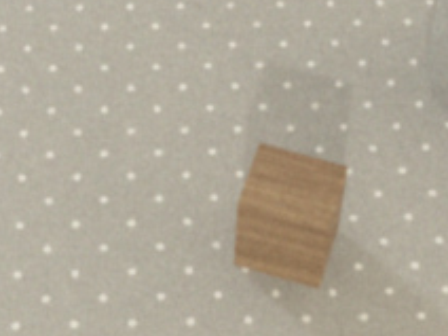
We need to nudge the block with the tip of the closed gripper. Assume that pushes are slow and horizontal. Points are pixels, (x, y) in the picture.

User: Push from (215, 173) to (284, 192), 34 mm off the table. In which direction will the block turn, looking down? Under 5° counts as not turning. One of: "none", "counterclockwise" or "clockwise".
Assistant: clockwise
